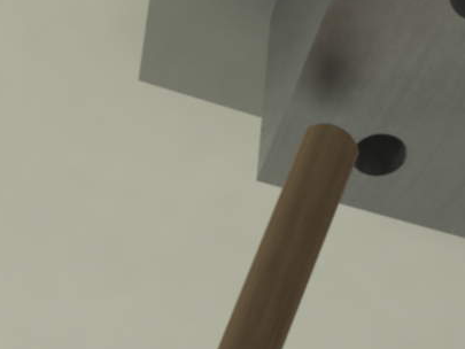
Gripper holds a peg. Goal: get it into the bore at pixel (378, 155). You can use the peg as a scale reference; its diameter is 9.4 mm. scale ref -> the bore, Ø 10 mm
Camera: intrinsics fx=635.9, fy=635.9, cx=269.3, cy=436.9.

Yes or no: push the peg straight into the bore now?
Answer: No. Tilt the peg's tail end 19° right and 10° to the near side, pivoting on its tip. Move the peg 7.9 mm right and 10.7 mm to the far side. Then guide it straight in.
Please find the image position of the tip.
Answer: [332, 140]
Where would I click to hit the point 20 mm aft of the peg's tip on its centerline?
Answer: [289, 249]
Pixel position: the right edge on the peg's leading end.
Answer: [355, 146]
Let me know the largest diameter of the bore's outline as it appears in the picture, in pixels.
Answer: 56
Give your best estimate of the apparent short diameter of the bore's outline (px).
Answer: 42
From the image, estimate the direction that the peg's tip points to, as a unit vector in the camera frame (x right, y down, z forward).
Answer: [0.36, -0.93, 0.13]
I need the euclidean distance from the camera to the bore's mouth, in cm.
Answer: 12.7 cm
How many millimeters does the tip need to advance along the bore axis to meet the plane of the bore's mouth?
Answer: 6.8 mm
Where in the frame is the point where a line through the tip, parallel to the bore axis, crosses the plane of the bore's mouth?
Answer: [333, 108]
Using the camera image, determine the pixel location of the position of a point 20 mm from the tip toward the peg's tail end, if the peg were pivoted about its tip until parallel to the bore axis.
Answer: [329, 242]
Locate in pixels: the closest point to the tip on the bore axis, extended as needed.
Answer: [378, 185]
